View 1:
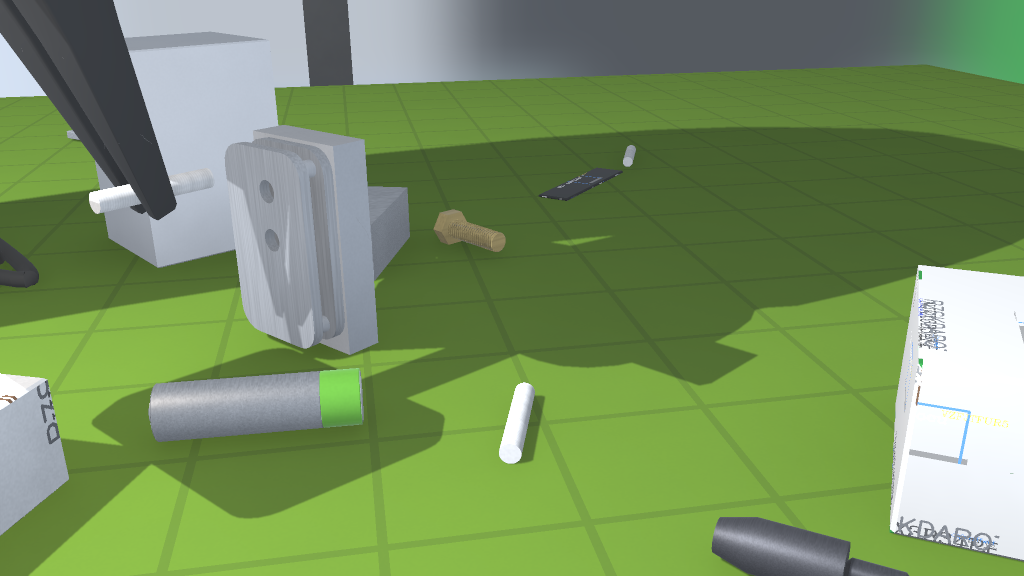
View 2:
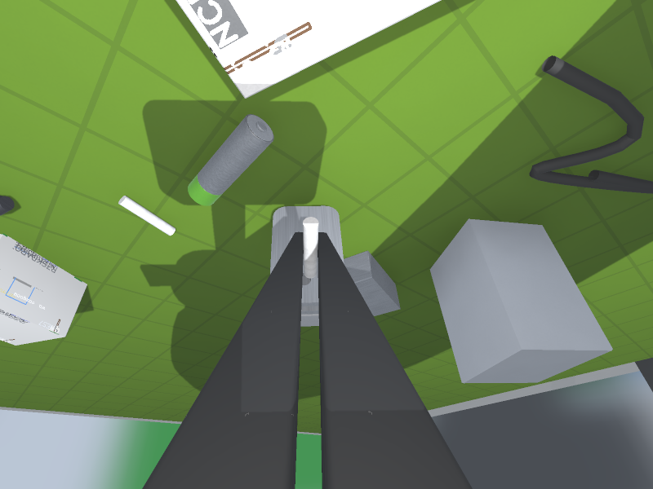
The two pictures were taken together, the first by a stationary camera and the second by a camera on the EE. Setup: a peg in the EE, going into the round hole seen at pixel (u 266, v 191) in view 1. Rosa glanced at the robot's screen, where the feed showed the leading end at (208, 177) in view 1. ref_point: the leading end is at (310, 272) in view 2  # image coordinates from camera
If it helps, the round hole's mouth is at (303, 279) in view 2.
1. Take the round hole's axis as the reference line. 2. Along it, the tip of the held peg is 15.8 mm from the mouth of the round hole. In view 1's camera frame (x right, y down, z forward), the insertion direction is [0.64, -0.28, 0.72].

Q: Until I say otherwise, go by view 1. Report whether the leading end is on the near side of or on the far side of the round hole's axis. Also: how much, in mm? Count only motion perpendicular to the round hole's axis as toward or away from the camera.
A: 1 mm to the far side
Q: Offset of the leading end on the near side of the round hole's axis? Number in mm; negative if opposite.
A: -1
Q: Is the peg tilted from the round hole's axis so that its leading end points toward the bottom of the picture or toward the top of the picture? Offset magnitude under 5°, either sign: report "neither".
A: neither
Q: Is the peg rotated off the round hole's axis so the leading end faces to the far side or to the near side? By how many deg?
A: 0°
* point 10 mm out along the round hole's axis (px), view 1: (236, 199)
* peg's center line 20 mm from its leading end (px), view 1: (138, 193)
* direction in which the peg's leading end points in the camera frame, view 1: [0.64, -0.28, 0.72]
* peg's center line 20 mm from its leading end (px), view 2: (310, 243)
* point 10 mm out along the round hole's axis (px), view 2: (303, 267)
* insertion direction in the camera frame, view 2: [-0.04, 0.60, 0.80]
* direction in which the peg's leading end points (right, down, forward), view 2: [-0.04, 0.60, 0.80]
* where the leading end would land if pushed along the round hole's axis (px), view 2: (310, 291)
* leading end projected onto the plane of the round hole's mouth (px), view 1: (258, 166)
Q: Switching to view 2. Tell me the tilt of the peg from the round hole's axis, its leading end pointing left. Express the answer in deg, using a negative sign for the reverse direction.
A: 0
